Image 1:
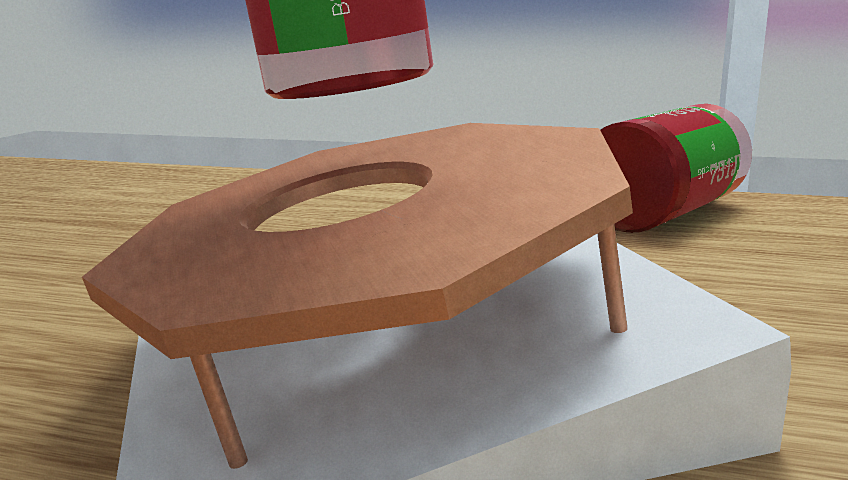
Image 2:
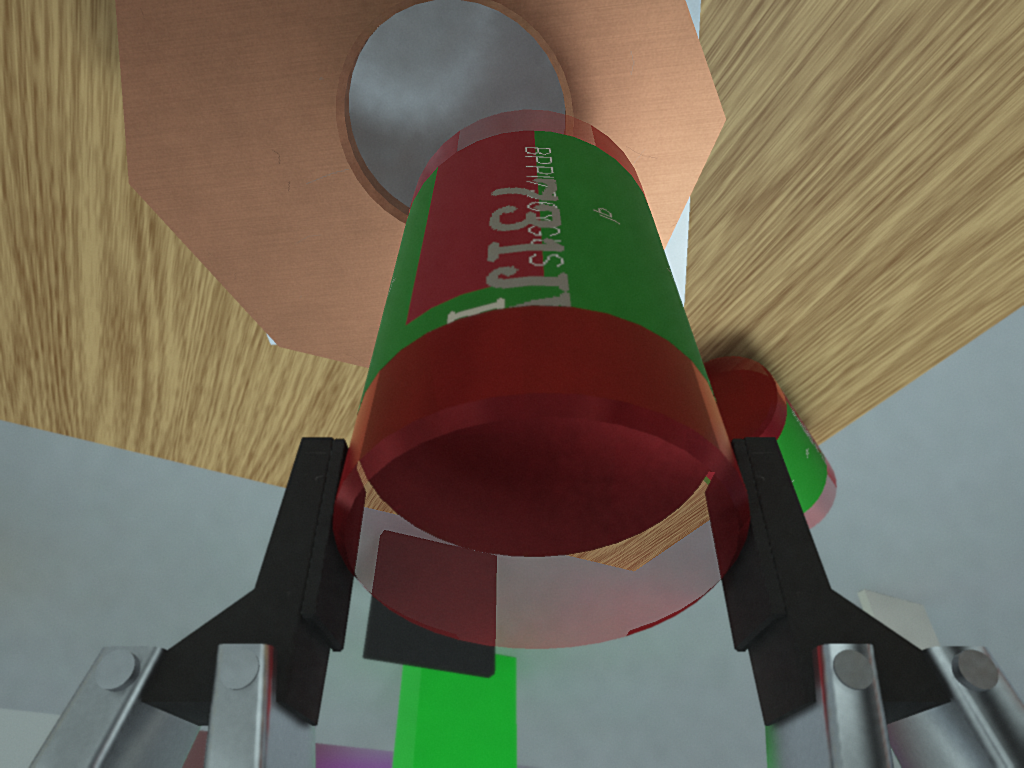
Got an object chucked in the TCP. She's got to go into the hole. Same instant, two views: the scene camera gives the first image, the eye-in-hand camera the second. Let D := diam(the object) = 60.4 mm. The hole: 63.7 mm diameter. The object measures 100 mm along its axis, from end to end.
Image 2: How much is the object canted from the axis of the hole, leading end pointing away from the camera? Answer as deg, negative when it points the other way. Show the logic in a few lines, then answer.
If it were straight, the object would be seen about 24° from end-on
It's seen about 28° from end-on
Its tail end leans 28 - 24 = 4° away from the camera, so its leading end points towards the camera
Answer: -4
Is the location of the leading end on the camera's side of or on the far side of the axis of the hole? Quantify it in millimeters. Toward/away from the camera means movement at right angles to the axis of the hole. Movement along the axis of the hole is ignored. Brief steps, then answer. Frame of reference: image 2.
Image 2: leading end at [528, 225], hole at [454, 128]
Image 1: leading end at [350, 83], hole at [336, 193]
Let g be the gap along the axis, d the offset away from image 2's camera, and s the offset to the right in image 2
s ≈ 23.2 mm
In image 2 it looks 16.2 mm out along the axis: 0.3 g + 0.94 d - 0.18 s = 16.2
In image 1 it looks 36.8 mm out along the axis: 0.97 g - 0.04 d + 0.26 s = 36.8
Solving: g = 32.2 mm, d = 11.4 mm
Answer: far side, 11.4 mm
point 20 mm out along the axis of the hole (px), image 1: [321, 137]
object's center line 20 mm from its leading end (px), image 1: [340, 25]
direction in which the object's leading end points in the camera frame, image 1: [0.15, 0.94, 0.32]
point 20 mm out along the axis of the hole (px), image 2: [448, 151]
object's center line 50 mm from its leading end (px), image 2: [532, 344]
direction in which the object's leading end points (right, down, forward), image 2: [0.00, -0.66, 0.75]
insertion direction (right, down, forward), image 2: [0.02, -0.61, 0.79]
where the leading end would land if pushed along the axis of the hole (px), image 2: [528, 180]
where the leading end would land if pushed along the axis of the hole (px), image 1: [371, 169]
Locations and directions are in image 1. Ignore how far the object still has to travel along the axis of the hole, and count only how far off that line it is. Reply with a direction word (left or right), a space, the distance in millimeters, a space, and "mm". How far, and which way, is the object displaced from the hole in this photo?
right 14.3 mm
